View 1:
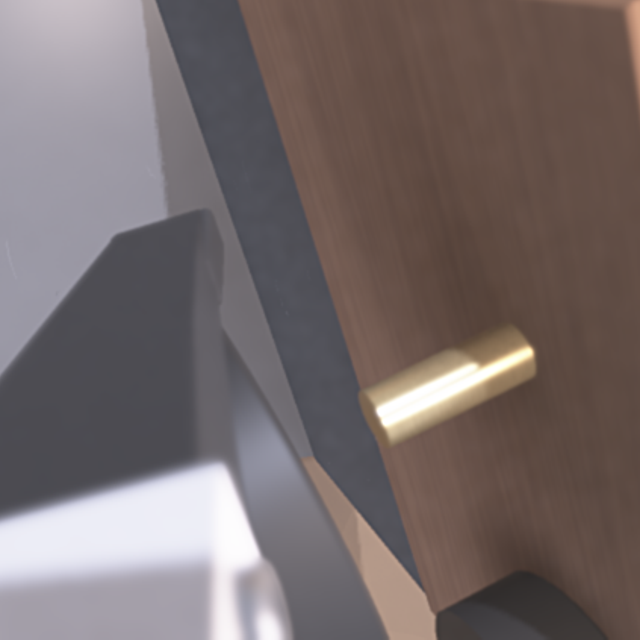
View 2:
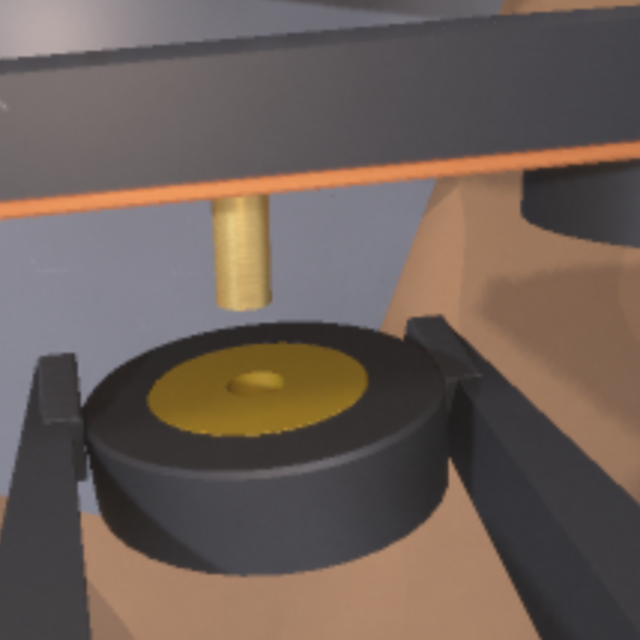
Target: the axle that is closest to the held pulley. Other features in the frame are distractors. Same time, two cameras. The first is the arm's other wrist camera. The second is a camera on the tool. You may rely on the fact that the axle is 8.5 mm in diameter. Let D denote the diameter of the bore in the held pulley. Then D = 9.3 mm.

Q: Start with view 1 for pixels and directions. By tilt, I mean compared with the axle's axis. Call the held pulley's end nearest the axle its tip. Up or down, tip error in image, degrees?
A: Up 3°

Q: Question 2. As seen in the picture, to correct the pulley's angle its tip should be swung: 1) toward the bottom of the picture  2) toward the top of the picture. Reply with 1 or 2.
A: 1

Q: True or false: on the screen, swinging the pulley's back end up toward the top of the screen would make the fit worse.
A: False

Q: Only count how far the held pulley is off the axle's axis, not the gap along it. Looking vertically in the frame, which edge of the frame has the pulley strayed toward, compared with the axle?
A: The bottom edge

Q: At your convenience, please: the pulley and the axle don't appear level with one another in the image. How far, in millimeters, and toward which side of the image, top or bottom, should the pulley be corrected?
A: Toward the top, 1.1 mm

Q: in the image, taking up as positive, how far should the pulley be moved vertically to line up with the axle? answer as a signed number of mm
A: +1.1 mm

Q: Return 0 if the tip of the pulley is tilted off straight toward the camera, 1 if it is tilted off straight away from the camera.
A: 0

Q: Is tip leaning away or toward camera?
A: toward
